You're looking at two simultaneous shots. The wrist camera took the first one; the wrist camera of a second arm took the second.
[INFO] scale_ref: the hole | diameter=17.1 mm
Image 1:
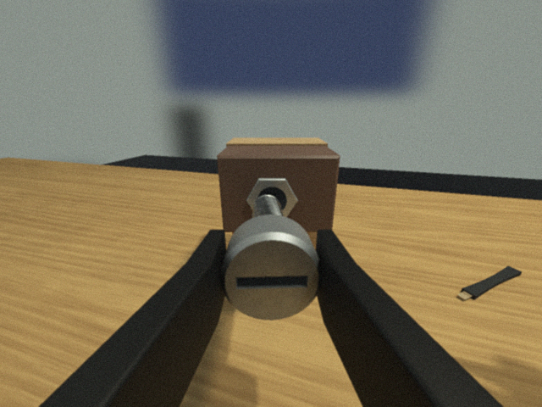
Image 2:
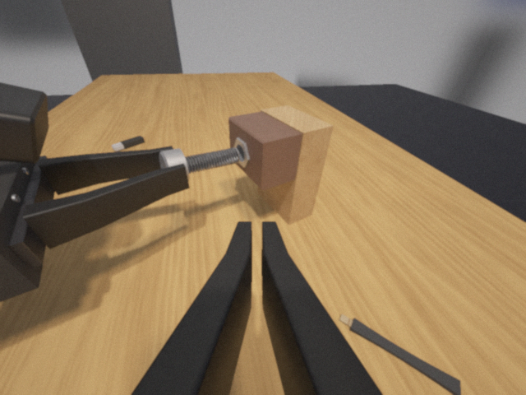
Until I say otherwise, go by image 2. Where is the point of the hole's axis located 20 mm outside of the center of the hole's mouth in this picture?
(221, 157)
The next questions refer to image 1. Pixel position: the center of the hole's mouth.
(272, 201)
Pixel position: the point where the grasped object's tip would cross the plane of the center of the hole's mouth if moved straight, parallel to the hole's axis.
(267, 205)
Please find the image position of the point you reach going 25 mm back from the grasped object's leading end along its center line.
(268, 224)
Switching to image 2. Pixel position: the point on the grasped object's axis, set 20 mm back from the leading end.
(217, 159)
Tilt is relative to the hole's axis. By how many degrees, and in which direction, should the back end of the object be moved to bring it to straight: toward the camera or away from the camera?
4°, away from the camera
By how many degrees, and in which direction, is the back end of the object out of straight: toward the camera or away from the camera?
4°, toward the camera
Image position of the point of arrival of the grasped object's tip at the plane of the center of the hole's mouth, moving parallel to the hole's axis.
(239, 154)
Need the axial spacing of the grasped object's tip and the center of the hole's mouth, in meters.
0.003
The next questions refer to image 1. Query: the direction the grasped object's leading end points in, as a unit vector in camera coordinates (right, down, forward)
[-0.04, -0.30, 0.95]
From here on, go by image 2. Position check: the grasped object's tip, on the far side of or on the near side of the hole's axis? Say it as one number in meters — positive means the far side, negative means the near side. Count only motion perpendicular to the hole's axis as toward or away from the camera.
0.004
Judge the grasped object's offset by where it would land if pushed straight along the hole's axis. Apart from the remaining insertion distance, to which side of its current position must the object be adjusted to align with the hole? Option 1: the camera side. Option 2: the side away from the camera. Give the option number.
1
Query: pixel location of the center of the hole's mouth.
(240, 153)
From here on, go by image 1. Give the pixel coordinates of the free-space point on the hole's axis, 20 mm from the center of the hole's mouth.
(272, 215)
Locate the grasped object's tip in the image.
(266, 207)
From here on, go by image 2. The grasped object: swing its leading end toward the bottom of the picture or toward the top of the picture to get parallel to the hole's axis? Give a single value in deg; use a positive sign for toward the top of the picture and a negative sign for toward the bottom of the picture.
2
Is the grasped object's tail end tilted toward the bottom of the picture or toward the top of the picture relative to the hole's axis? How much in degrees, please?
2 degrees up
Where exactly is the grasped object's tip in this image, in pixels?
(236, 155)
